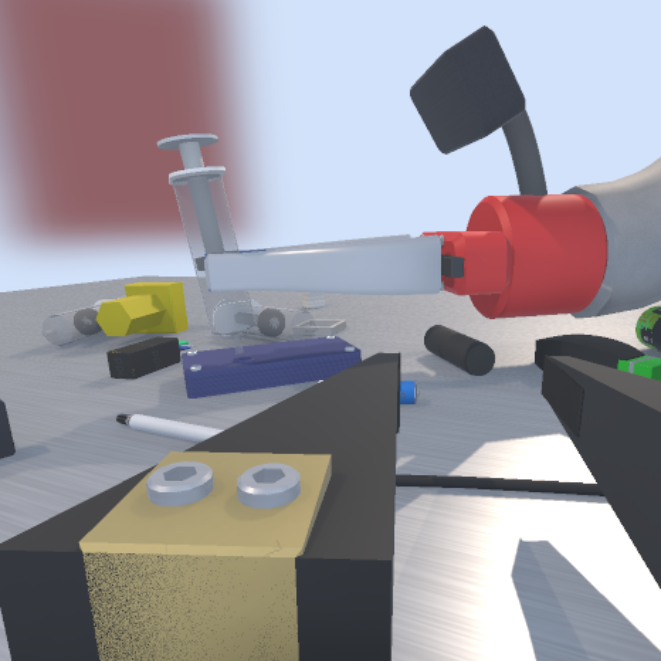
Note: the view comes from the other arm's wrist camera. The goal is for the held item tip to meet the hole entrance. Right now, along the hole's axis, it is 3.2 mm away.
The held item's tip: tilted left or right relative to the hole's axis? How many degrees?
Right, 7°
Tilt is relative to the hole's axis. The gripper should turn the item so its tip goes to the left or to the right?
So the tip goes to the left.
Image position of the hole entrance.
[244, 358]
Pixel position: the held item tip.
[239, 352]
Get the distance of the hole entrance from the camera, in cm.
27.2 cm
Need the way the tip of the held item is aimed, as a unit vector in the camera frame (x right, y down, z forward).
[0.16, 0.95, 0.26]
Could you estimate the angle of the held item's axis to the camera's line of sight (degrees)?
78°
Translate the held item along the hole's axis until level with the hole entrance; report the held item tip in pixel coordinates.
[240, 358]
